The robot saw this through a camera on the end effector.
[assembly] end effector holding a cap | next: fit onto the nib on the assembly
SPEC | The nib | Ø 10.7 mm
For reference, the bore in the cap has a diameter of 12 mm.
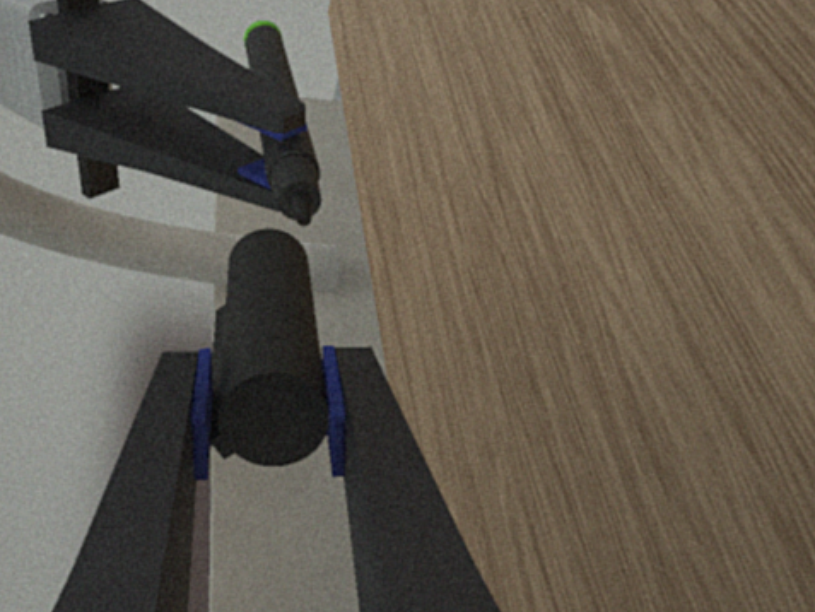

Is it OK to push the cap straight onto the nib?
No. Swing the cap's rear end 2.3° right and 6.8° farther from the camera, pivoting on its leading end. Shift the cap 8.1 mm right and 10.4 mm farther from the camera. Then push it straight on.
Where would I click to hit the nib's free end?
(303, 219)
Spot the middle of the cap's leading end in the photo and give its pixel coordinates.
(268, 264)
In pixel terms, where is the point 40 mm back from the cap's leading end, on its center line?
(273, 402)
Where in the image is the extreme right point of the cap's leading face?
(308, 258)
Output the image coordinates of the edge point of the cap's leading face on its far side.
(275, 300)
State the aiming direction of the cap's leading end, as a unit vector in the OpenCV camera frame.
[-0.01, -0.32, 0.95]
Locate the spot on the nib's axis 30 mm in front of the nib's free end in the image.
(322, 303)
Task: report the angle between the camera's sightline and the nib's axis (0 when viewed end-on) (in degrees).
30.2°
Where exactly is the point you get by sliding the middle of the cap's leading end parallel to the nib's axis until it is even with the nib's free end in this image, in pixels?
(257, 183)
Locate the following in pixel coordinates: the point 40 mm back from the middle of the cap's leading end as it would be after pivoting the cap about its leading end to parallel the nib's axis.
(291, 430)
